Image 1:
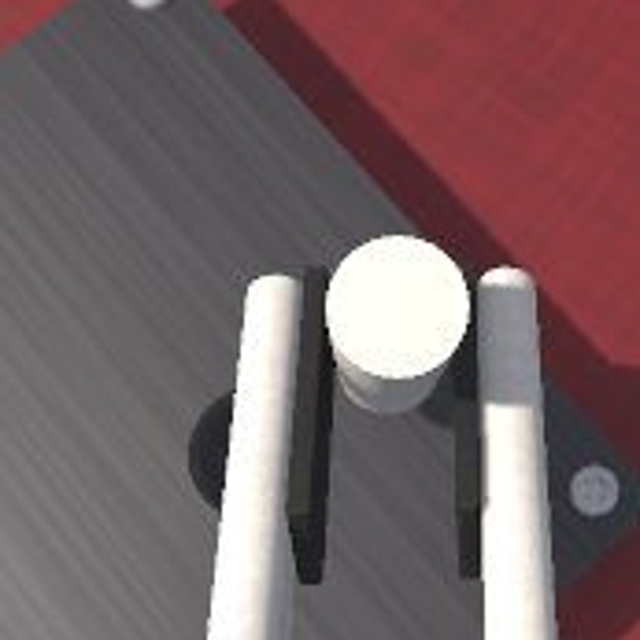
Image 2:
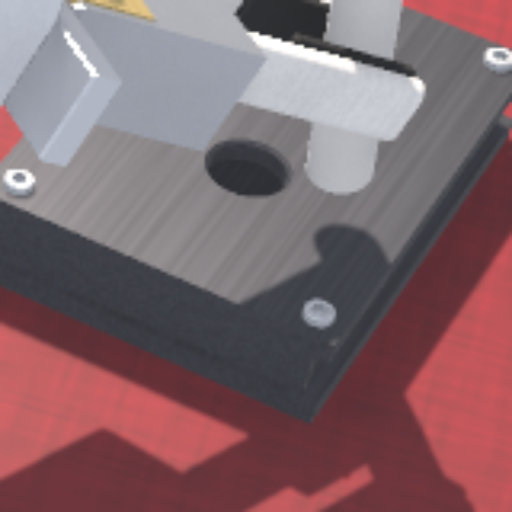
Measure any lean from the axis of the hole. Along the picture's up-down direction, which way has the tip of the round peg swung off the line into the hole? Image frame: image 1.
Upward
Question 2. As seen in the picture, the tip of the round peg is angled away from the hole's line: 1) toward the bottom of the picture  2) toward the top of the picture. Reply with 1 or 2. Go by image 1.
2
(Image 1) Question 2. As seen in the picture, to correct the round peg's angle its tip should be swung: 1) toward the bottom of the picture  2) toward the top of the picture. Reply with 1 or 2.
1
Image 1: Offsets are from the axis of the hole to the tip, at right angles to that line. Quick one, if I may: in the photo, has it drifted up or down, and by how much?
Up, 8.4 mm
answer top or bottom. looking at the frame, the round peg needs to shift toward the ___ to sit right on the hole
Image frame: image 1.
bottom
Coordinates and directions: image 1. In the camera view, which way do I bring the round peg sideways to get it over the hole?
To the left
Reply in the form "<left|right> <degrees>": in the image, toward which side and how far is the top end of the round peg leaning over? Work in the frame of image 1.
right 3
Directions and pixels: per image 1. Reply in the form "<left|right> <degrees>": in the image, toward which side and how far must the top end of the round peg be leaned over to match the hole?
left 3
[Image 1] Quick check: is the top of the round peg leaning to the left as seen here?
No.
